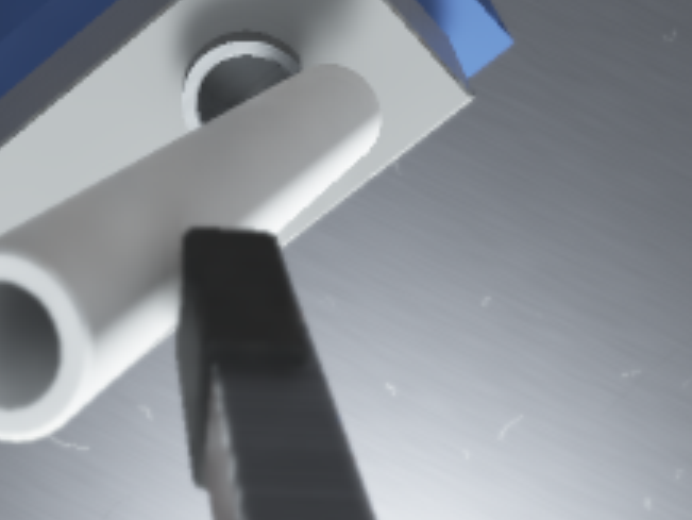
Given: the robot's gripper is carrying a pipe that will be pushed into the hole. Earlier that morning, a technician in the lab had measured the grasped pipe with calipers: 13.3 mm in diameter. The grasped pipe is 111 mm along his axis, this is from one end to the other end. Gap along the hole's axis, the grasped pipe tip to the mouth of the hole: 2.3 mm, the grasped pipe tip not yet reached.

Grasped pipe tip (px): (330, 113)
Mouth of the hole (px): (247, 103)
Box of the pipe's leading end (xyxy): [281, 63, 380, 164]
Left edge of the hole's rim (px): (197, 108)
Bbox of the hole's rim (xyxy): [197, 55, 298, 151]
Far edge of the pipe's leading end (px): (333, 164)
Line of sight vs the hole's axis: 20°
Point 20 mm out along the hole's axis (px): (250, 160)
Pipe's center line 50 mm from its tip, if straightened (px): (363, 286)
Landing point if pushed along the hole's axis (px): (329, 107)
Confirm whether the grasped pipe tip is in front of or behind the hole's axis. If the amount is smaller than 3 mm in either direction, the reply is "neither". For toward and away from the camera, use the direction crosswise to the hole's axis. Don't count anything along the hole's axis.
neither
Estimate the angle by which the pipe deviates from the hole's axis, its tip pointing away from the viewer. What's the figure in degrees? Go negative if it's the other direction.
13
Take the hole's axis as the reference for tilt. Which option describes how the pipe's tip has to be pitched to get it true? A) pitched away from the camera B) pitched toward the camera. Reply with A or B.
B
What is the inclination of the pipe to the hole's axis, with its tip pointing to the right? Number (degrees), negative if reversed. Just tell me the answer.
14
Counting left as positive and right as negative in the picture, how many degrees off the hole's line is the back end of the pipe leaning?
14°
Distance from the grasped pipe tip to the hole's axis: 11 mm
